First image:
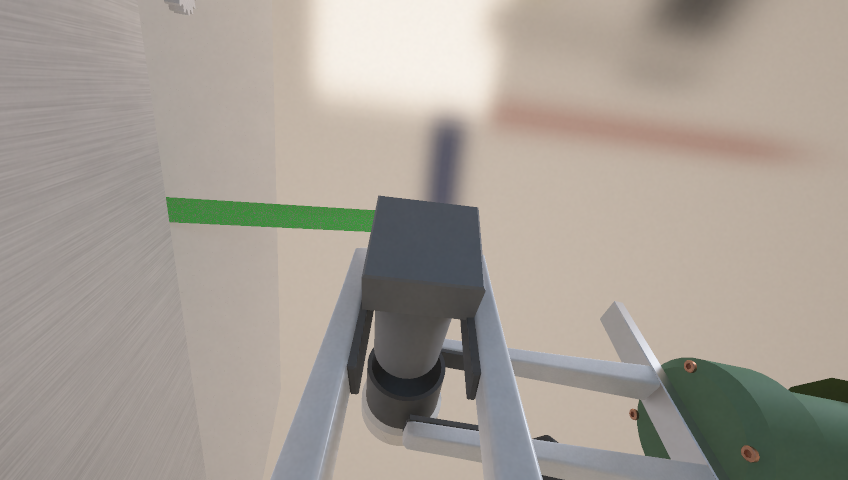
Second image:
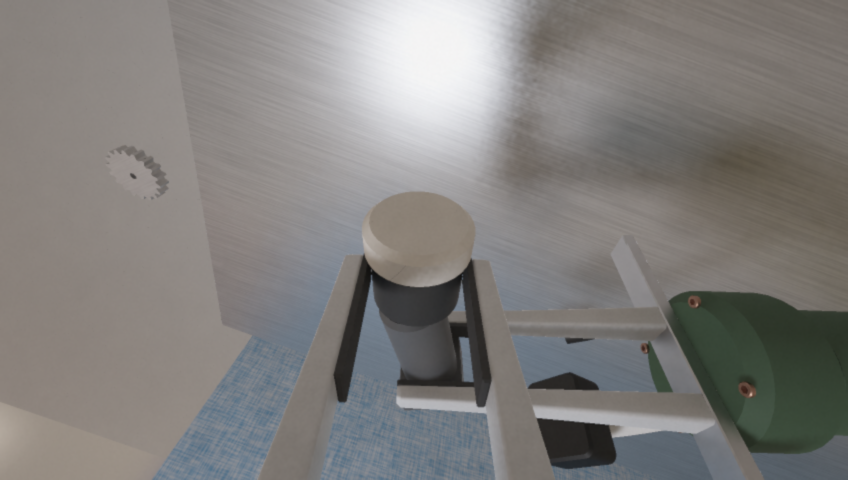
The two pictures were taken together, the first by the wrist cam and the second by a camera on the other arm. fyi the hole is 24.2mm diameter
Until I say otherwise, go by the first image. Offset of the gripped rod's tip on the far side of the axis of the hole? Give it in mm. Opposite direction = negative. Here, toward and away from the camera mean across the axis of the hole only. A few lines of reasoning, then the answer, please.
The first image: leading end at (406, 348), hole at (406, 364)
The second image: leading end at (410, 300), hole at (416, 290)
Let g be the gap along the axis, d the offset away from the first image's camera, and s the offset to the right in the first image
s ≈ -0.8 mm
In the first image it looks 5.1 mm out along the axis: 0.58 g + 0.82 d = 5.1
In the second image it looks -1.9 mm across the axis (right is positive): -1.0 d + 0.07 s = -1.9
Solving: g = 6.2 mm, d = 1.8 mm
So: 1.8
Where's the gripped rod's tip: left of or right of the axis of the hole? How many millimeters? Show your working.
Leading end at (406, 348), hole at (406, 364)
Gap along the axis ≈ 6.2 mm
Pushed straight in, it lands at (405, 359)
Its miss has a component of 2.3 px left
Scale that way ≈ 2.87 px/mm
Offset = 2.3 / 2.87 = 0.8 mm
So: 0.8 mm left
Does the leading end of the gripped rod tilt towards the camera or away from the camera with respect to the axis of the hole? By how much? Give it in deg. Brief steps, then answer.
Leading end at (406, 348)
50 mm back along its center line: (423, 253)
If it were straight, that would be at (424, 226)
The difference has a component of 23.8 px towards the camera
At about 2.33 px/mm, that's 23.8 / 2.33 = 10.2 mm
Its back end leans asin(10.2 / 50) = 12° that way, so its leading end points away from the camera
So: 12° away
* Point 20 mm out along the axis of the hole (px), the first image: (412, 325)
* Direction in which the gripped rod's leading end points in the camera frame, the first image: [-0.11, 0.67, 0.74]
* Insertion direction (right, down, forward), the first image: [-0.12, 0.80, 0.58]
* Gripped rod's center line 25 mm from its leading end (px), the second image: (422, 341)
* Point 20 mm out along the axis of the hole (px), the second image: (414, 326)
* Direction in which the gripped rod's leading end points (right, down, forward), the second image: [-0.17, -0.73, -0.66]
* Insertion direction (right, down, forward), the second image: [0.04, -0.73, -0.68]
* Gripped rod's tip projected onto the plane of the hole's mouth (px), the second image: (410, 288)
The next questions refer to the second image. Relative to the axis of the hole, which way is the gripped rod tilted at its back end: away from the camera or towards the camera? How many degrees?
0°
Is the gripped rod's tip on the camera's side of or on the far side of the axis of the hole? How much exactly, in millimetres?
0.7 mm to the far side
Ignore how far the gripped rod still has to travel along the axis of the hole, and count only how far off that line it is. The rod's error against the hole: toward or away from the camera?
Away
